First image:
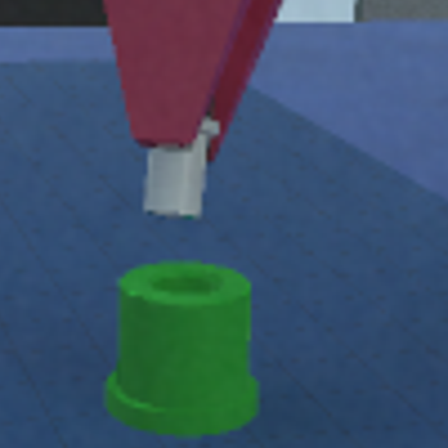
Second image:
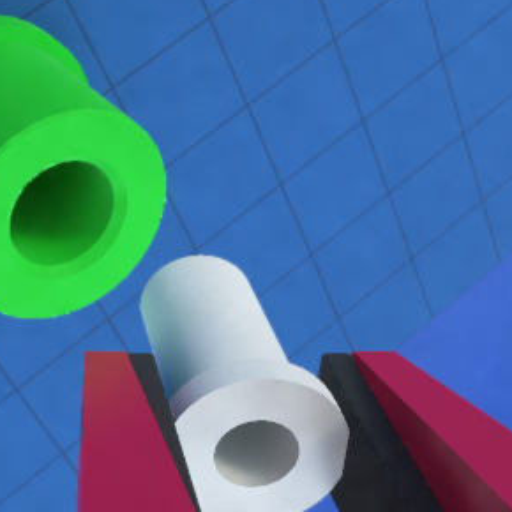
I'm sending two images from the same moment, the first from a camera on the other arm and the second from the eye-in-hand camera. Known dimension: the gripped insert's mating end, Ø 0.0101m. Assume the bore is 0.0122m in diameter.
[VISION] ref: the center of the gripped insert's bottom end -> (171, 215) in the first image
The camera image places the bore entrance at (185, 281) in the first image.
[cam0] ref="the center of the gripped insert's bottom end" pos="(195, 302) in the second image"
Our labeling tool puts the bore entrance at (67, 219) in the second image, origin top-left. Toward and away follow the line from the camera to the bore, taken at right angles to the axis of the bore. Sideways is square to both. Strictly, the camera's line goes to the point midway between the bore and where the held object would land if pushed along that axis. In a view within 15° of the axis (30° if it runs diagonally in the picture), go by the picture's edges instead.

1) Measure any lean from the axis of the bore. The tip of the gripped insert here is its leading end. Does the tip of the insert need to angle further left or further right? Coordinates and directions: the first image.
Further right
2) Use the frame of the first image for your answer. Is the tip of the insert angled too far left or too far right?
Too far left
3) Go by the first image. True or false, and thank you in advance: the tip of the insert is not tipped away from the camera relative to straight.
True
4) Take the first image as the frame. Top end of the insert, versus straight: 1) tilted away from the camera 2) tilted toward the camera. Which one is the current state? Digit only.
1
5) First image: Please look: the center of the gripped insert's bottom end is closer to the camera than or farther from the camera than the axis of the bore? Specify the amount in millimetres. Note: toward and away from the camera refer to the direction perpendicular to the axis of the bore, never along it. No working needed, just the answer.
5.3 mm closer
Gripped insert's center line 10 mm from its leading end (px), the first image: (177, 159)
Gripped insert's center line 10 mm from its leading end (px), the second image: (228, 383)
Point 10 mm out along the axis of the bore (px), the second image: (118, 275)
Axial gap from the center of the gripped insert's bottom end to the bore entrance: 14.0 mm
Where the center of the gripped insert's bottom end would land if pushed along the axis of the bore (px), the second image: (115, 222)
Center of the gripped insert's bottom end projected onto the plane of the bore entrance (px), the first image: (169, 290)
